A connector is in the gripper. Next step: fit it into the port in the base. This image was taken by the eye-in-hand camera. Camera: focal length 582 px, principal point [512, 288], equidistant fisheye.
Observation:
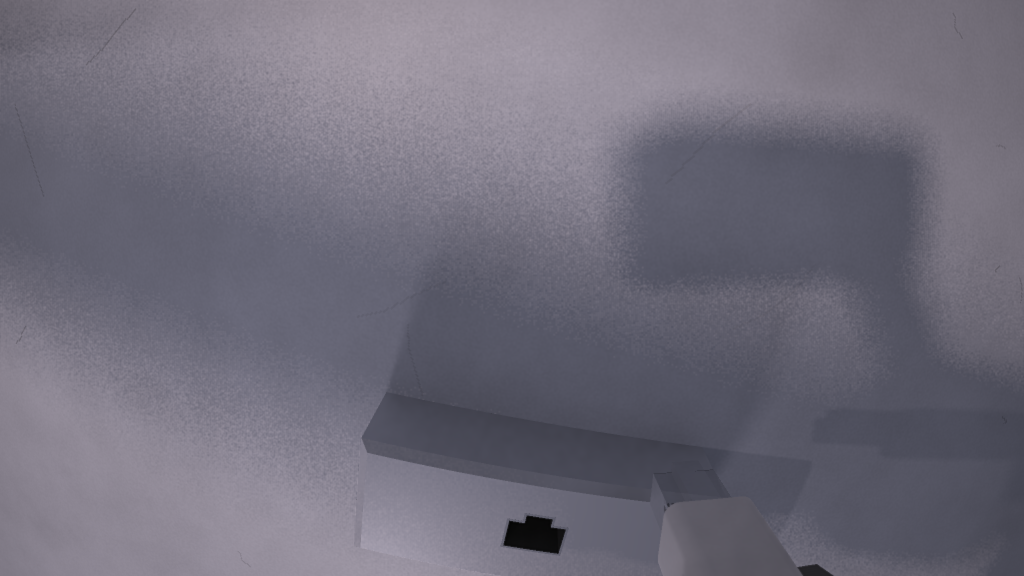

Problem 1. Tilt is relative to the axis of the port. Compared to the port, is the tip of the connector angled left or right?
Left.
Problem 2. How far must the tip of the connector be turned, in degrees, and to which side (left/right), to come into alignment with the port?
3 degrees, right
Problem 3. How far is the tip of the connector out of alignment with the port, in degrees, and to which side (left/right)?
3 degrees, left
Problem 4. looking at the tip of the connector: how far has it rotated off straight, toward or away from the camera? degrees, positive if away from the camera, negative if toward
+3°
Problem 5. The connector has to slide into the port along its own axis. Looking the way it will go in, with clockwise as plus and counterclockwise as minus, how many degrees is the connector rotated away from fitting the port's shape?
-11°
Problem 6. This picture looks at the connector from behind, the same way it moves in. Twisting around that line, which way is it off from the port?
Counterclockwise.
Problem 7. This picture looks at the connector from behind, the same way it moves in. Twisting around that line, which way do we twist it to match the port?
Clockwise.
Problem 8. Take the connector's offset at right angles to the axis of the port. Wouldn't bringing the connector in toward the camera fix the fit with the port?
No
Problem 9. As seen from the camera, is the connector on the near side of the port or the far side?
near
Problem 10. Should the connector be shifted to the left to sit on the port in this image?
Yes
